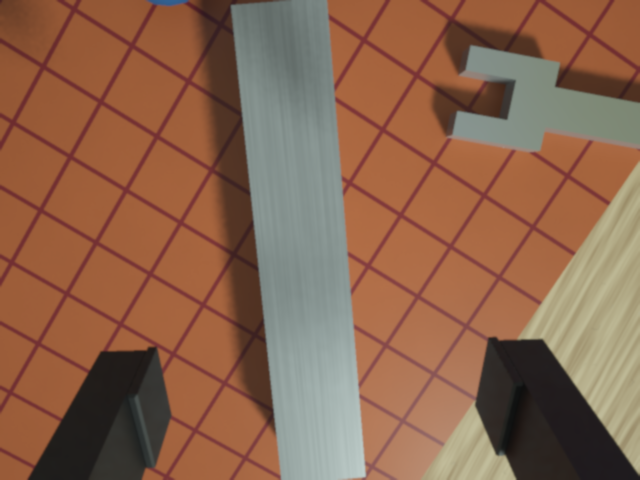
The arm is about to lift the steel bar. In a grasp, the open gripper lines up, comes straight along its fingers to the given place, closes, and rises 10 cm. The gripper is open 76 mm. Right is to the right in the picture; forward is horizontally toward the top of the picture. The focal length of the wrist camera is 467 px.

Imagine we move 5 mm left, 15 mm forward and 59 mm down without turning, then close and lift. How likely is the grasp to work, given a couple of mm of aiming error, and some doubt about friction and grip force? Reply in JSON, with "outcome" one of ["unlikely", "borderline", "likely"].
{"outcome": "borderline"}

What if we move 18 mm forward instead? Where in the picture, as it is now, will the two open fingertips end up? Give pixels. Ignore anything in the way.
[162, 308] and [483, 300]

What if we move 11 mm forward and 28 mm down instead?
[191, 305] and [447, 299]

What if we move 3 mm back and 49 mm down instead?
[208, 329] and [428, 323]

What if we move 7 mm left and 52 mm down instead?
[189, 317] and [405, 312]
